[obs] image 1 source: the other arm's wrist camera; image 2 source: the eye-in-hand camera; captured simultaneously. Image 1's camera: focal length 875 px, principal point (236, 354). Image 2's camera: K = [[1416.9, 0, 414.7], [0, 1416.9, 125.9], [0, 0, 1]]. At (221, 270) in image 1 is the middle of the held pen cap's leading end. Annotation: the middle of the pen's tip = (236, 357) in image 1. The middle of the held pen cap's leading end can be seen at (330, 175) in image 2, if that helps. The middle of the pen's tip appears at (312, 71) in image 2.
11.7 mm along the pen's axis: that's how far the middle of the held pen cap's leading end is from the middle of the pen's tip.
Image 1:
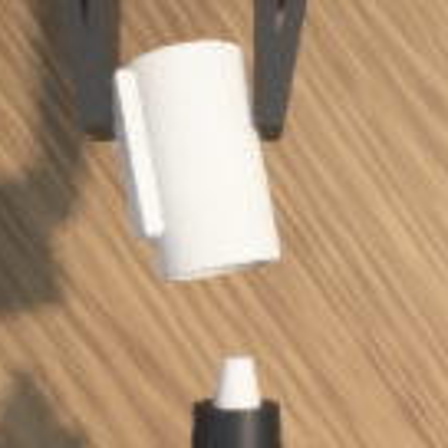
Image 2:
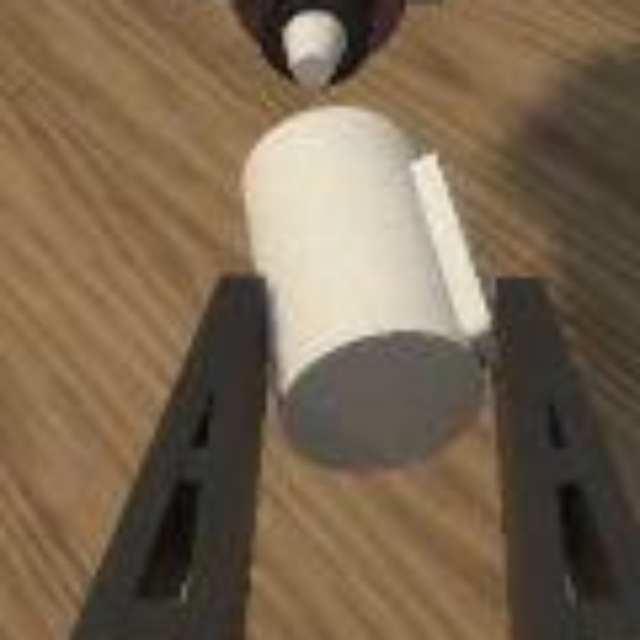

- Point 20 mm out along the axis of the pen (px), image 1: (236, 209)
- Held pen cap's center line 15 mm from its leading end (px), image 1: (201, 165)
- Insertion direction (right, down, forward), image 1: [0.00, 0.99, 0.13]
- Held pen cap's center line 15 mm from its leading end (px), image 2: (355, 282)
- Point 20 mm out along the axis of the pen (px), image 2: (302, 183)
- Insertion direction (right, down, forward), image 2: [-0.02, -0.54, 0.84]
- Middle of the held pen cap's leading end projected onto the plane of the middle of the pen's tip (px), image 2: (334, 111)
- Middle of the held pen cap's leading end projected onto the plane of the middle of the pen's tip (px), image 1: (221, 352)
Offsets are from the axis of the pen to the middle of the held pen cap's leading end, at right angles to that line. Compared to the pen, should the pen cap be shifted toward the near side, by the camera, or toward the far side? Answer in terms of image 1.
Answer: Toward the near side, 4.9 mm.
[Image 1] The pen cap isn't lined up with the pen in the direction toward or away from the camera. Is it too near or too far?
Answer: Too far
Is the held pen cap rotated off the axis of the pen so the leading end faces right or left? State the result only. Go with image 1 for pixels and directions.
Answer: Right
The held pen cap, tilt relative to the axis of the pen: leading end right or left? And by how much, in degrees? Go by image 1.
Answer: 11° right
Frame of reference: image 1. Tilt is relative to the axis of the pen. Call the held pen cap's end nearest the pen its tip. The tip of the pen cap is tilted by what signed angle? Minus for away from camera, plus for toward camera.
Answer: +6°
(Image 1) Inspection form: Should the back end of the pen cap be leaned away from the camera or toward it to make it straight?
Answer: The back end should be leaned 6° toward the camera.
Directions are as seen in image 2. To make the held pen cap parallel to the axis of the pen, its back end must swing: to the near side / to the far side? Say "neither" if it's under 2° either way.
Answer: Near side
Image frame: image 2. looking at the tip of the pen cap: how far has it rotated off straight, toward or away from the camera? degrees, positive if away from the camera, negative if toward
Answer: -5°
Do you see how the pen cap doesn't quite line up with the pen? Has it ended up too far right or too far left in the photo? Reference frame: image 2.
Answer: It's ended up too far right.
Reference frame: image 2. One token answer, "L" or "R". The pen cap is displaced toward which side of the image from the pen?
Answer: R
